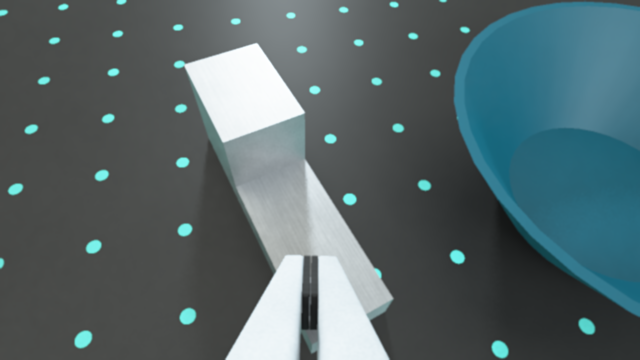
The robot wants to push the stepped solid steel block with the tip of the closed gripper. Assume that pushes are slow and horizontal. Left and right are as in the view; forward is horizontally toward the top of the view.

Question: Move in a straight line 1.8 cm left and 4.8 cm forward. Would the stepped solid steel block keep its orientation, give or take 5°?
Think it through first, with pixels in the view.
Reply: The push goes from (310, 270) to (264, 149).
In the view, it goes mostly up.
The center of mass is at (268, 167). Projected to the push's height, it's at (266, 154).
The push's line passes through the center of mass.
Pushing up, through the center of mass, slides it with almost no turn.
Answer: Yes

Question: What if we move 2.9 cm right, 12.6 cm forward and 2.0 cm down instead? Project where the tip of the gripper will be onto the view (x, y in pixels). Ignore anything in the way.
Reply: (366, 61)

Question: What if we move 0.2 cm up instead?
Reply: (310, 267)

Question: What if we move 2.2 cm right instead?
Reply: (381, 271)
